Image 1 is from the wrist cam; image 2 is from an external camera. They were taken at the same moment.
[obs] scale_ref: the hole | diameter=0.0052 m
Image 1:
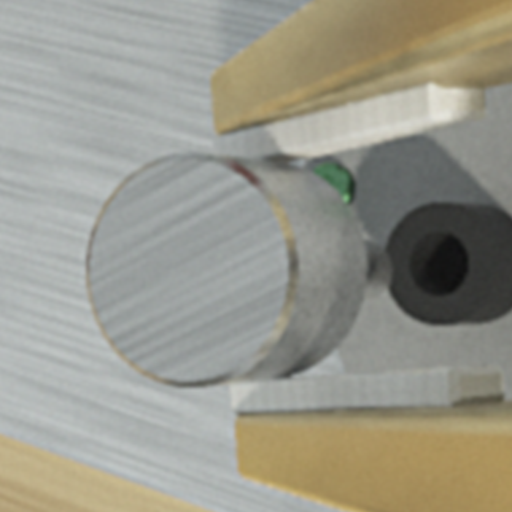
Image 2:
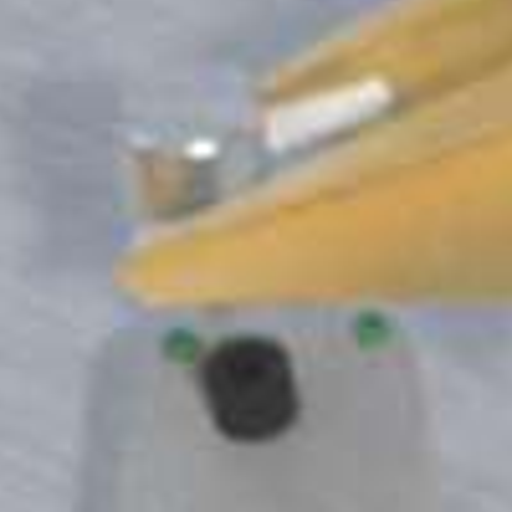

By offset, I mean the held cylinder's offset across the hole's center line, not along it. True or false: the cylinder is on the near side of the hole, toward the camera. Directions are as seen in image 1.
False
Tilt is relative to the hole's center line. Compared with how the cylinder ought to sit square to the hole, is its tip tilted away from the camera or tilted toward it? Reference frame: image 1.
Away from the camera
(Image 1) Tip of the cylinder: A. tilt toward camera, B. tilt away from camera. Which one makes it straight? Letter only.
A
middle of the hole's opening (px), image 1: [439, 263]
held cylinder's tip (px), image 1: [362, 270]
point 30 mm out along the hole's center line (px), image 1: [249, 262]
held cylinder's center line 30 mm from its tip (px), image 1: [194, 270]
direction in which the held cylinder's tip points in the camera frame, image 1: [0.48, -0.07, 0.87]
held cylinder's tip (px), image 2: [212, 309]
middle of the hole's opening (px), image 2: [246, 366]
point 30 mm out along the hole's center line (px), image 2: [200, 166]
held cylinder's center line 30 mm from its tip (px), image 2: [190, 110]
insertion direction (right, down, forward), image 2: [0.04, 0.74, 0.67]
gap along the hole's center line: 9 mm
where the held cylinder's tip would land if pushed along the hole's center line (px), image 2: [225, 365]
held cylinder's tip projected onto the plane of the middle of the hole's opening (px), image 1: [412, 270]
